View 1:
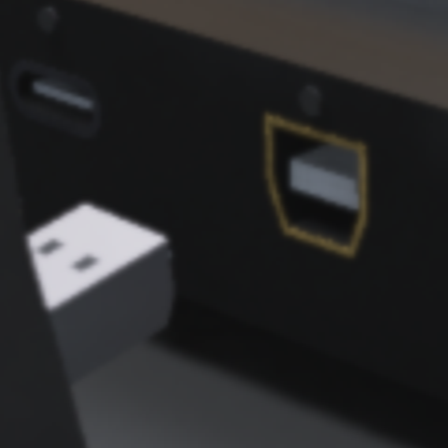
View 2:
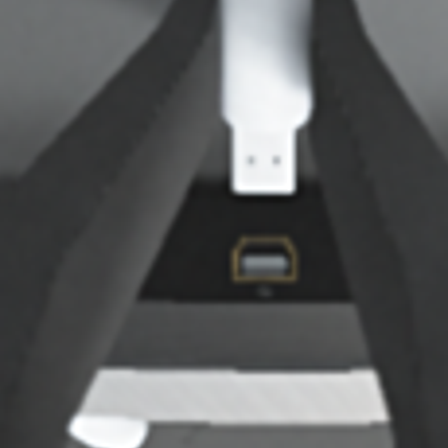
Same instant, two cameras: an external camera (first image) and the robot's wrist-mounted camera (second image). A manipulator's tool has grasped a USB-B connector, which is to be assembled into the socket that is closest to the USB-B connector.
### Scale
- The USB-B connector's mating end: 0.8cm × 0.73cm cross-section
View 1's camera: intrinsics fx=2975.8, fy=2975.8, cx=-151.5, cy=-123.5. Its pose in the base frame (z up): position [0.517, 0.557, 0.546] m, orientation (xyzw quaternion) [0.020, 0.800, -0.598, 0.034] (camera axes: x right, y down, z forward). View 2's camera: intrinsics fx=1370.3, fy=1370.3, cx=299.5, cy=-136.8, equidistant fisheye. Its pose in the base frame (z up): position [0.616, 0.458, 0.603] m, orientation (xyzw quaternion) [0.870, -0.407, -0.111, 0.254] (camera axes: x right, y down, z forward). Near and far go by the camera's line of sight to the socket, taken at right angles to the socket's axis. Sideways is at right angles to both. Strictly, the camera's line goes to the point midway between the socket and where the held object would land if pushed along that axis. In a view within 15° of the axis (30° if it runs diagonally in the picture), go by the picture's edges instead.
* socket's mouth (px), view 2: (264, 258)
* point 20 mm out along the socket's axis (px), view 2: (264, 167)
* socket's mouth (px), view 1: (316, 187)
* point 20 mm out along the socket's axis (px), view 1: (115, 274)
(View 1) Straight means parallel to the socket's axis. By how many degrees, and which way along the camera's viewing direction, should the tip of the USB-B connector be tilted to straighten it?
4.0° away from the camera
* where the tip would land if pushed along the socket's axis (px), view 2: (264, 258)
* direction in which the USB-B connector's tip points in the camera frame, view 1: [0.76, -0.35, 0.54]
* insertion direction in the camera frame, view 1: [0.78, -0.24, 0.58]
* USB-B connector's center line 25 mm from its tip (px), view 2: (265, 31)
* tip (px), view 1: (134, 266)
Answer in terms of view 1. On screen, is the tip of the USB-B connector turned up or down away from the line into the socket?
up
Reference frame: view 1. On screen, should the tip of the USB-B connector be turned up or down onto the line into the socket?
down
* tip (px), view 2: (264, 176)
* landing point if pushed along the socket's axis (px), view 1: (316, 187)
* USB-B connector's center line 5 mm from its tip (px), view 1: (81, 297)
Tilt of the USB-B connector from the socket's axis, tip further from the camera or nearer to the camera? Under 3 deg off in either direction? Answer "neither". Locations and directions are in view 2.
nearer
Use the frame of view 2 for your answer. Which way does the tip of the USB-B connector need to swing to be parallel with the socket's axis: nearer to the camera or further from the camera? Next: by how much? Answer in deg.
further, 7.3 deg
